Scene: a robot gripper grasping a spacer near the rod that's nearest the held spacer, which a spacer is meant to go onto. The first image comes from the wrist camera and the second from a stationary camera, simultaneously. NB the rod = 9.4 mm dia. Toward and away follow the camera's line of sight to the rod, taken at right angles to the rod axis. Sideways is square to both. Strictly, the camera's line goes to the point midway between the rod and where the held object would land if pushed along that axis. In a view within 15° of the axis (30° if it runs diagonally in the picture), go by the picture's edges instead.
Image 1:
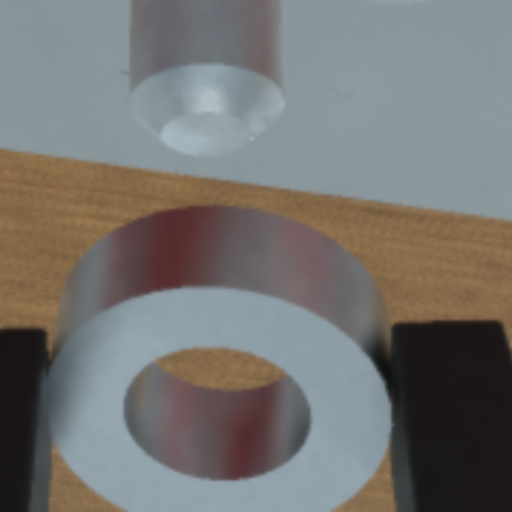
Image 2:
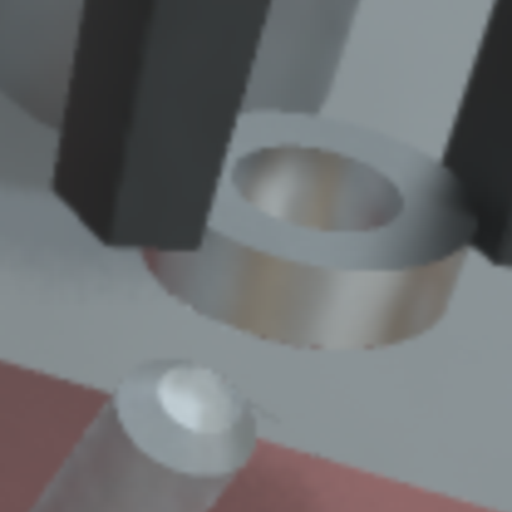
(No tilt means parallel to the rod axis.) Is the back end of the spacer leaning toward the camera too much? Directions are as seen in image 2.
No
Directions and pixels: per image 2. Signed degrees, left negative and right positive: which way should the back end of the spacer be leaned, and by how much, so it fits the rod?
+15.6°
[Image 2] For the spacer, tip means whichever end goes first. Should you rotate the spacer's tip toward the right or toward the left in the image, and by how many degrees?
Toward the left, 15.6°
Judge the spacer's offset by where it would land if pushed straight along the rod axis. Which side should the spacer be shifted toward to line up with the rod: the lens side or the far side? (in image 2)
the lens side
